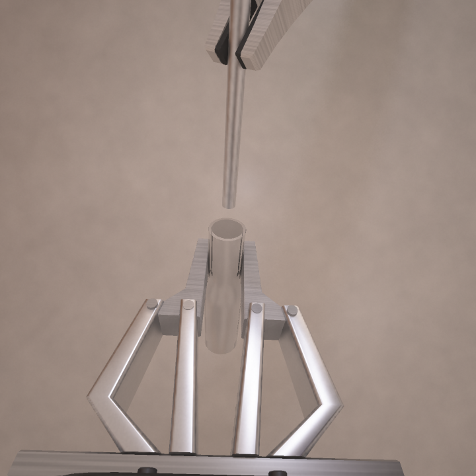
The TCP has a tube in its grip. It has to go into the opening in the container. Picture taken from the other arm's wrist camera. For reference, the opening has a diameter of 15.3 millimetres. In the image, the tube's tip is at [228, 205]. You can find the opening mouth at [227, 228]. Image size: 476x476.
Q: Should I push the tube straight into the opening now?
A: Yes. It's lined up and straight, so slide it straight in.
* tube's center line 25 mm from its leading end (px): [231, 152]
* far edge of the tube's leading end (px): [228, 201]
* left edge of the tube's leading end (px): [221, 204]
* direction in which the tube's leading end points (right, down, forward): [-0.07, 0.77, 0.63]
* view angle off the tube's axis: 57.3 degrees
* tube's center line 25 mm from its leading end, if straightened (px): [231, 152]
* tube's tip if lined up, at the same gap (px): [228, 205]
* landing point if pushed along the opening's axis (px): [227, 228]
